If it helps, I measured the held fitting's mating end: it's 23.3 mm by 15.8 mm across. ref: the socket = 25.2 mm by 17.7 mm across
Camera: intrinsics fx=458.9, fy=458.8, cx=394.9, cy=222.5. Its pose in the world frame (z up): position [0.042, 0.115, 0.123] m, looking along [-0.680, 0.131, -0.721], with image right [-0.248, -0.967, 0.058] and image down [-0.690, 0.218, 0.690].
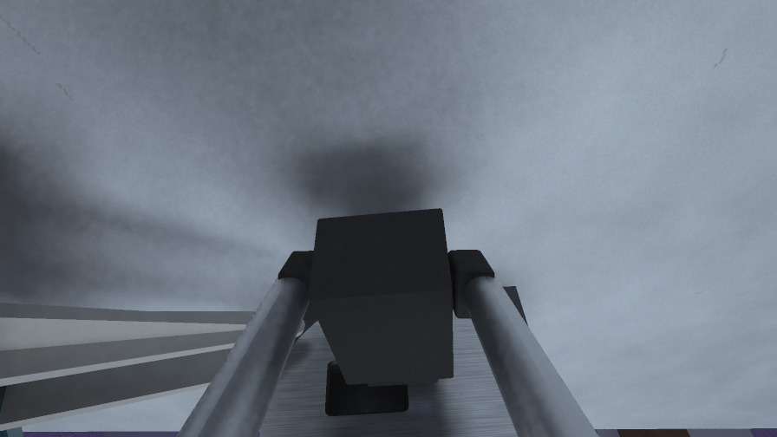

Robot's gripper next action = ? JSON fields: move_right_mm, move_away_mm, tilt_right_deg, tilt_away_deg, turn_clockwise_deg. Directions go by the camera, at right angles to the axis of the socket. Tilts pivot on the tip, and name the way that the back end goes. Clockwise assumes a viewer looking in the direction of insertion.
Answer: {"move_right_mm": -12.6, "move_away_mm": -6.3, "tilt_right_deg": 6, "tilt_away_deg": 4, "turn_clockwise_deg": -2}
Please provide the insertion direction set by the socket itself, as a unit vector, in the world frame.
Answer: [-0.97, 0.24, 0.00]
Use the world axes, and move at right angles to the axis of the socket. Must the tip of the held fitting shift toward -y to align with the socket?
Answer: No
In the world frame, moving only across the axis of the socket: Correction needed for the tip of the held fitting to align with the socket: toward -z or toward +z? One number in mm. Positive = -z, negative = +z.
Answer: -6.3
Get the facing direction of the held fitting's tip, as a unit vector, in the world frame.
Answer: [-0.99, 0.14, -0.07]
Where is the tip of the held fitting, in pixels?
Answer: [402, 363]
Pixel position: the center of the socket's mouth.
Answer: [366, 385]
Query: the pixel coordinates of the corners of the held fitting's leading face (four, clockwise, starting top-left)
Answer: [371, 345], [433, 340], [436, 382], [370, 386]
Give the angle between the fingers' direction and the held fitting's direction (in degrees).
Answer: 56°
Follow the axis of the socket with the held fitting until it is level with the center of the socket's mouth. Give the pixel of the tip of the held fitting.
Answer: [402, 365]
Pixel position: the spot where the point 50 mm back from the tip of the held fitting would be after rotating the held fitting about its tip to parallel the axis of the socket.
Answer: [403, 268]
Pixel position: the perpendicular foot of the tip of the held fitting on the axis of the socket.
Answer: [366, 382]
